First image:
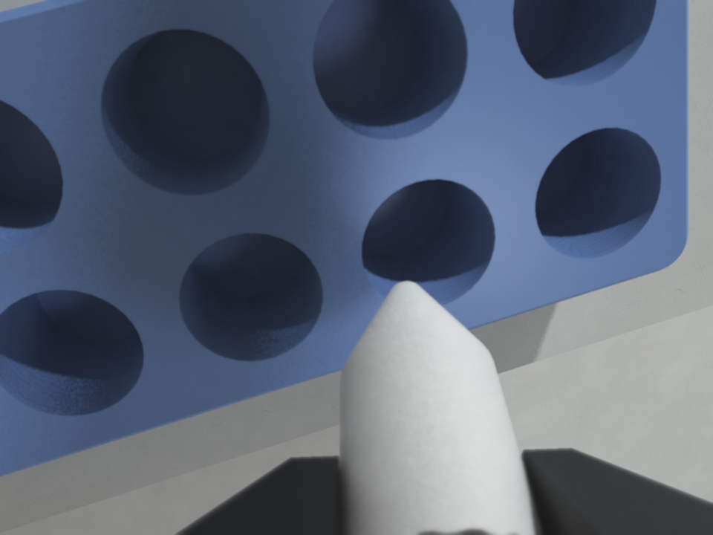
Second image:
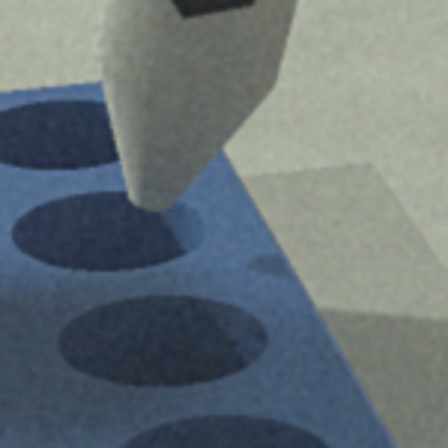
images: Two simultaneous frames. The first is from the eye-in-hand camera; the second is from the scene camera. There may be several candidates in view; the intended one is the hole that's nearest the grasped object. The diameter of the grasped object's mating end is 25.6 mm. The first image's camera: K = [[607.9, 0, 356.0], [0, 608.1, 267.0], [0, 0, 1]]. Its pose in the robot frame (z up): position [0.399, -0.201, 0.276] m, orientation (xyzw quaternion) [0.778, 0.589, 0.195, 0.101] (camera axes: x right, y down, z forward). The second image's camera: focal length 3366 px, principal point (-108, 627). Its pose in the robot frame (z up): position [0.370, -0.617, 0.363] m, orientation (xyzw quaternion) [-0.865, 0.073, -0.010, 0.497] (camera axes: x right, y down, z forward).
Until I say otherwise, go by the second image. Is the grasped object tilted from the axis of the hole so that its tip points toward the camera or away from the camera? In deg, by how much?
Away, 10°
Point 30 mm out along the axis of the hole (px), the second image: (104, 33)
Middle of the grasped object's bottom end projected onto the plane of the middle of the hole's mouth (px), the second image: (152, 249)
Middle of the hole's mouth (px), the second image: (109, 230)
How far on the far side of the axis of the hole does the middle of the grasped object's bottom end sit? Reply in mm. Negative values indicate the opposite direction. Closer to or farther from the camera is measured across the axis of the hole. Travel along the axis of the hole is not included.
-7.2
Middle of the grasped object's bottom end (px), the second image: (151, 198)
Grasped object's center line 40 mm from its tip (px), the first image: (429, 470)
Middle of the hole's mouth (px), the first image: (429, 246)
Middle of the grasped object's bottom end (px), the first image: (405, 294)
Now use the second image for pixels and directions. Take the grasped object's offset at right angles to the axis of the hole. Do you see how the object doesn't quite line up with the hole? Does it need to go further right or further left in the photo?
It needs to go further left.
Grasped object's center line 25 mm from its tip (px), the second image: (188, 46)
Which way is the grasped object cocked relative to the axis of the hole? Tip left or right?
Left
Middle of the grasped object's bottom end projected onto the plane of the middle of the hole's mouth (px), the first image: (395, 277)
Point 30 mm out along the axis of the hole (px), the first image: (484, 313)
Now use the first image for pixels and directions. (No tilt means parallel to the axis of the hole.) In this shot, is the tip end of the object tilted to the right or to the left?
It's tilted to the right.
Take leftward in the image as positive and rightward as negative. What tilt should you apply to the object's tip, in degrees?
9°
